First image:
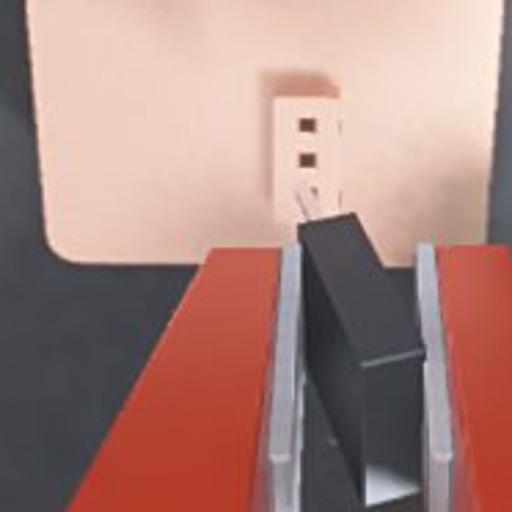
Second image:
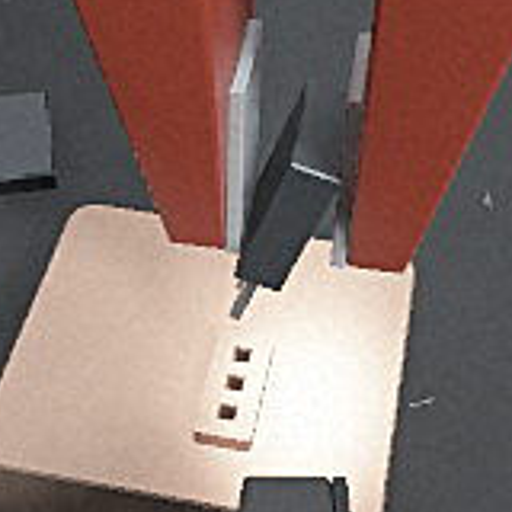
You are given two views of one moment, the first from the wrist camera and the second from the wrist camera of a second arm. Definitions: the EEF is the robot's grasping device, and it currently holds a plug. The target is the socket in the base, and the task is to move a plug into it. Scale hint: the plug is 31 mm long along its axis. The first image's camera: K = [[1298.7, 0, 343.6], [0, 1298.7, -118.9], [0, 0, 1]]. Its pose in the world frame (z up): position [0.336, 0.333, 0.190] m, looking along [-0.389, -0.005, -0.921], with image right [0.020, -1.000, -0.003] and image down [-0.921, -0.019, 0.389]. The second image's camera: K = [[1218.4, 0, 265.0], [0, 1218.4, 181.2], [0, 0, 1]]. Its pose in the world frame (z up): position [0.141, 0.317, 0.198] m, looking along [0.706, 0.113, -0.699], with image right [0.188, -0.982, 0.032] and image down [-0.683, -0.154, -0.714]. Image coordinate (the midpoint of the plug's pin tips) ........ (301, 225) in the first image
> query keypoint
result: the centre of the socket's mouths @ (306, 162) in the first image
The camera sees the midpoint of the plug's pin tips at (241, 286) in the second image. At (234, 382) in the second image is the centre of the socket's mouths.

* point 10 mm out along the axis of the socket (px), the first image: (304, 213)
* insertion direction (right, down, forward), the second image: [-0.03, 0.71, 0.70]
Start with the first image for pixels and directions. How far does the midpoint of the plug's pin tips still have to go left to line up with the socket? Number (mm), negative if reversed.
-0.2
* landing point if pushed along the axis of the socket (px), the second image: (239, 362)
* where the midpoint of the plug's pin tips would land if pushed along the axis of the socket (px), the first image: (306, 137)
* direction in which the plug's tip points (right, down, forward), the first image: [-0.30, -0.35, 0.89]
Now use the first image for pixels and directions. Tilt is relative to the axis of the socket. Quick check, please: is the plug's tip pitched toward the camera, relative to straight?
No
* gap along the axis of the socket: 16.8 mm
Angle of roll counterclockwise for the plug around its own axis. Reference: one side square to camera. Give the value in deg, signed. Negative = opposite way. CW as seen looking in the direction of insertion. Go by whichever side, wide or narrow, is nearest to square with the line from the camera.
-18
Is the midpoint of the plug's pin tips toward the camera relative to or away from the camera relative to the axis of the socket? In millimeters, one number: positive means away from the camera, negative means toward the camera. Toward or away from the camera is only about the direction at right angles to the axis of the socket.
-3.5
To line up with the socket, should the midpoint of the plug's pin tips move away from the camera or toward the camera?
away
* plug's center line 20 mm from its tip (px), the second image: (292, 188)
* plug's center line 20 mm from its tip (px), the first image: (357, 347)
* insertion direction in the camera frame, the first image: [0.00, -0.39, 0.92]
